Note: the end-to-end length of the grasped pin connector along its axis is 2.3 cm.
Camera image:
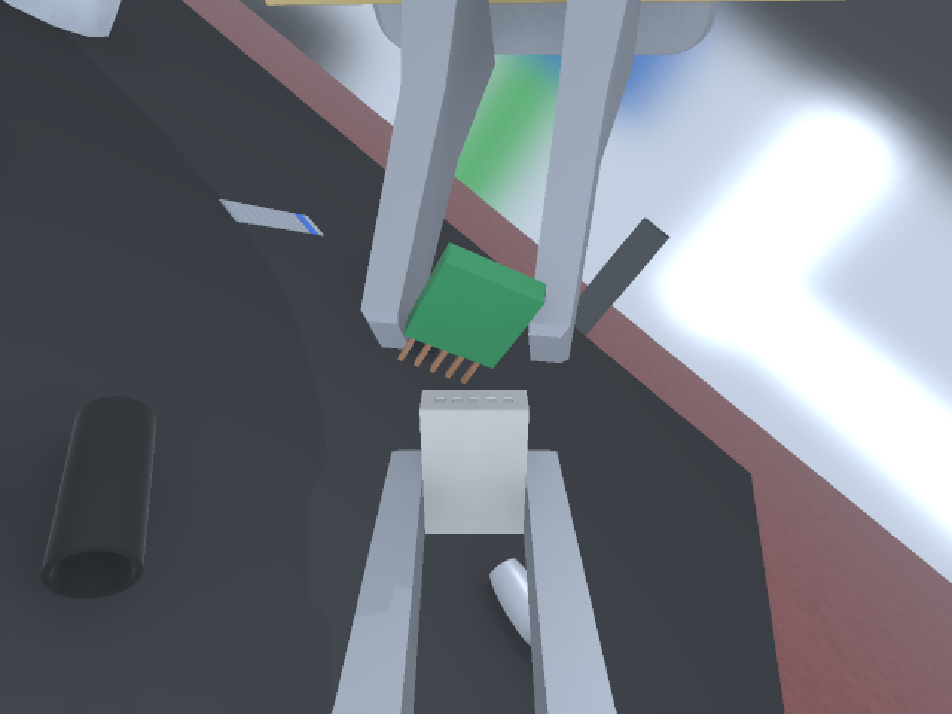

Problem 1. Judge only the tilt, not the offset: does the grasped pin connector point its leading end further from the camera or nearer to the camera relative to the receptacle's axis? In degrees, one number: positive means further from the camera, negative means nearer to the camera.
26
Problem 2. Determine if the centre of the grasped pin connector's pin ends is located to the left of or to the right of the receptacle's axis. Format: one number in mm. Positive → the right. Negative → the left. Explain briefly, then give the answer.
Leading end at (432,370), receptacle at (474,399)
Gap along the axis ≈ 3.7 mm
Pushed straight in, it lands at (432,391)
Its miss has a component of 41.2 px to the left
Scale that way ≈ 6.63 px/mm
Offset = 41.2 / 6.63 = 6.2 mm
Answer: -6.2
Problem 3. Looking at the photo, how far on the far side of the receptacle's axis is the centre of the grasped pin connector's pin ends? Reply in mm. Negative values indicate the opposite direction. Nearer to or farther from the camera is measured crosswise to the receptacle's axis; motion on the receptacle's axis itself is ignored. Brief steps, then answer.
Leading end at (432,370), receptacle at (474,399)
Gap along the axis ≈ 3.7 mm
Pushed straight in, it lands at (432,391)
Its miss has a component of 9.0 px further from the camera
Scale that way ≈ 3.41 px/mm
Offset = 9.0 / 3.41 = 2.6 mm
Answer: 2.6
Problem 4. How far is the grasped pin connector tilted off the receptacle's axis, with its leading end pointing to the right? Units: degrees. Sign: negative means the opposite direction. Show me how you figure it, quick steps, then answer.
Leading end at (432,370)
20 mm back along its center line: (489,285)
If it were straight, that would be at (427,240)
The difference has a component of 59.9 px to the right
At about 7.61 px/mm, that's 59.9 / 7.61 = 7.9 mm
Its back end leans asin(7.9 / 20) = 23° that way, so its leading end points to the left
Answer: -23
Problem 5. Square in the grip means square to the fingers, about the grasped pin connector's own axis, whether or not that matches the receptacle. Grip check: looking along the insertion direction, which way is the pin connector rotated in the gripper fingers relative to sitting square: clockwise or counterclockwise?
Counterclockwise
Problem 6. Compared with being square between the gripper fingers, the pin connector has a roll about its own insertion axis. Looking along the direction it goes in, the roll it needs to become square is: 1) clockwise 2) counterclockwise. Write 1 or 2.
1
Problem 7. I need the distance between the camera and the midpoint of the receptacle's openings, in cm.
9.4 cm
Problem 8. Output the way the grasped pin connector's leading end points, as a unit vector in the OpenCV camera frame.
[-0.41, 0.56, 0.72]
